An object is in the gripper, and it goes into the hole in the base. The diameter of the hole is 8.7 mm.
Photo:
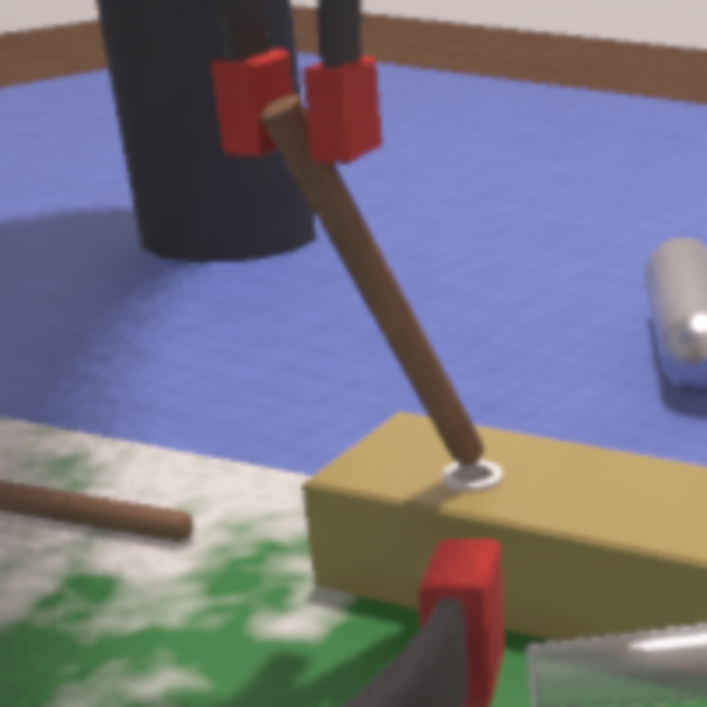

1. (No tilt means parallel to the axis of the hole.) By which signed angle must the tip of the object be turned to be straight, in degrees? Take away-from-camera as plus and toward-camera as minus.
-8°

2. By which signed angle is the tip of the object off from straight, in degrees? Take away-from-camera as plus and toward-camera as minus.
+8°

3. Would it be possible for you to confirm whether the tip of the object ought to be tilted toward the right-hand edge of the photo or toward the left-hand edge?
It ought to be tilted toward the left-hand edge.
